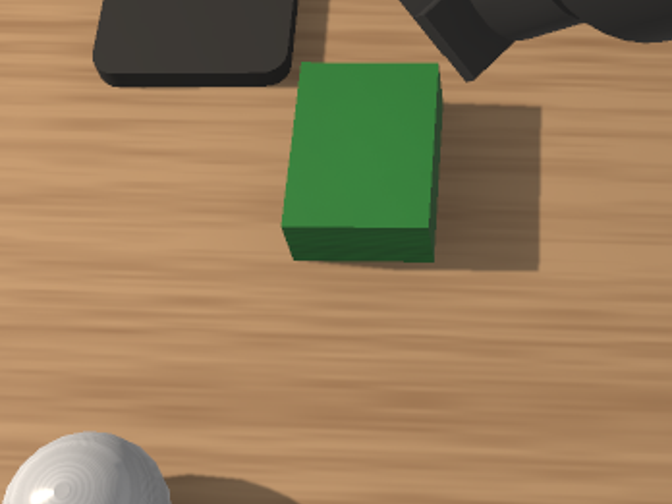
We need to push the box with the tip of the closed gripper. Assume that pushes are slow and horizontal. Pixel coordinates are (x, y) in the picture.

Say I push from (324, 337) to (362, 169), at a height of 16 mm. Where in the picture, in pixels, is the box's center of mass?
(366, 161)

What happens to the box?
It slides along with almost no turn.
